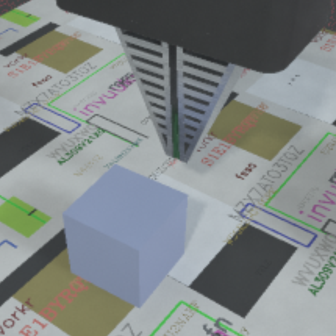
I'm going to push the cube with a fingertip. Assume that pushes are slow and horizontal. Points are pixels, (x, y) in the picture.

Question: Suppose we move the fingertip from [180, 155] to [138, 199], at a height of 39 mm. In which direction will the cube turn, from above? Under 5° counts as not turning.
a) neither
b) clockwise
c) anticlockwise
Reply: a
